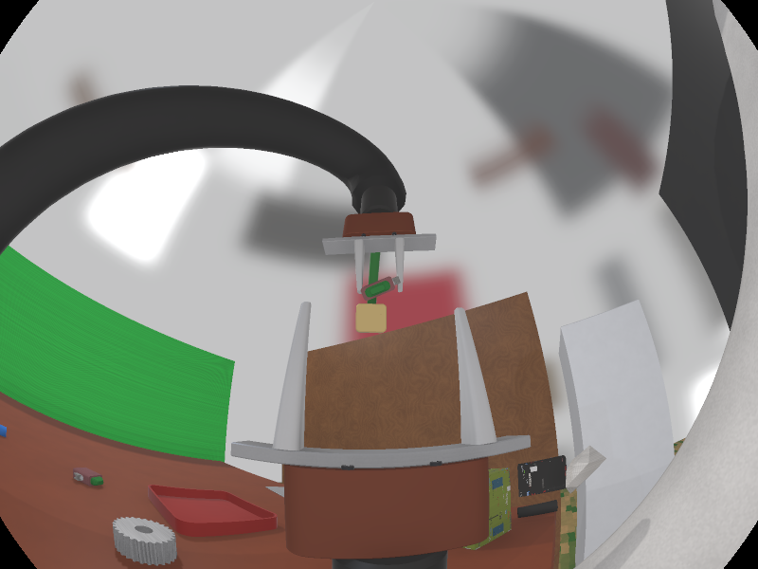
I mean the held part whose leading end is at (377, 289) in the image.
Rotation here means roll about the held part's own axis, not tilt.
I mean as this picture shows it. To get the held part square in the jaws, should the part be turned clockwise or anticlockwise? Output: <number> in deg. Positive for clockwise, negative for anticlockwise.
20
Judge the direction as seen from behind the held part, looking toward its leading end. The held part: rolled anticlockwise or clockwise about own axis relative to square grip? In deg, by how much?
20° clockwise
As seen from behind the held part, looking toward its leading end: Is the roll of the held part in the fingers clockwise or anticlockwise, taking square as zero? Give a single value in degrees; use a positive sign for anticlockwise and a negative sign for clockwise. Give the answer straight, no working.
-20
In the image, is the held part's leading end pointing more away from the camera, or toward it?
Toward
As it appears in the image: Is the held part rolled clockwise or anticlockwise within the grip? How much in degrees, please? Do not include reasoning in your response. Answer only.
20° anticlockwise
